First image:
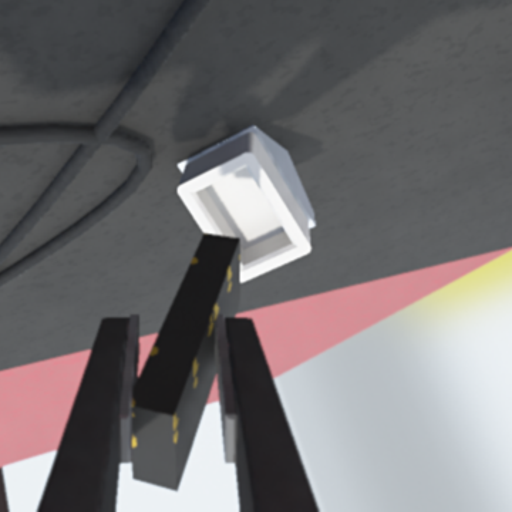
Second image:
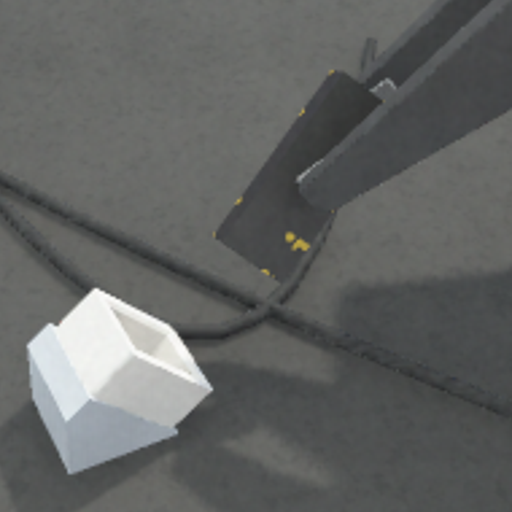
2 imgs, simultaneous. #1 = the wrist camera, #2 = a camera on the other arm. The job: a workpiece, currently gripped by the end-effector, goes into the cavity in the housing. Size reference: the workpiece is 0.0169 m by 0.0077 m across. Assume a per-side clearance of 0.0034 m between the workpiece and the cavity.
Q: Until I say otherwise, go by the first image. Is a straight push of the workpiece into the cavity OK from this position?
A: No. Tilt the workpiece's tail end 9° right and 7° toward the camera, pivoting on its tip. Twist it 31° counterclockwise, as seen from its tail end. Move the workpiece 3.7 mm right and 3.0 mm away from the camera. Then push it straight in.
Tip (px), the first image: (222, 267)
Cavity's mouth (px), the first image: (244, 219)
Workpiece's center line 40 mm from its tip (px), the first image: (162, 422)
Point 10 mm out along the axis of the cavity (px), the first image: (242, 240)
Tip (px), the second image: (247, 259)
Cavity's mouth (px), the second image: (154, 339)
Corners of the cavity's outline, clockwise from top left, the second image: (108, 302), (170, 333), (198, 376), (136, 347)
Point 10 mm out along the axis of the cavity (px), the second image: (184, 309)
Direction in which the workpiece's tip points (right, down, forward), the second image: [-0.57, 0.82, 0.10]
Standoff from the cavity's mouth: 27.3 mm
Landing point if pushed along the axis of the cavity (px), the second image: (163, 342)
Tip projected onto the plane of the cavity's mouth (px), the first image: (230, 206)
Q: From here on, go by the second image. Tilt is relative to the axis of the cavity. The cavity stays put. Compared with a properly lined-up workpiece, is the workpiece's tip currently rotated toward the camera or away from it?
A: The tip is rotated 7° toward the camera.
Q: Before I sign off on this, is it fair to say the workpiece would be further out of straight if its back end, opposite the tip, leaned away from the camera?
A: Yes
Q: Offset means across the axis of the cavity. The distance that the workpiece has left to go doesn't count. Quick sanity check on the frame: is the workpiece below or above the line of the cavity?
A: Below
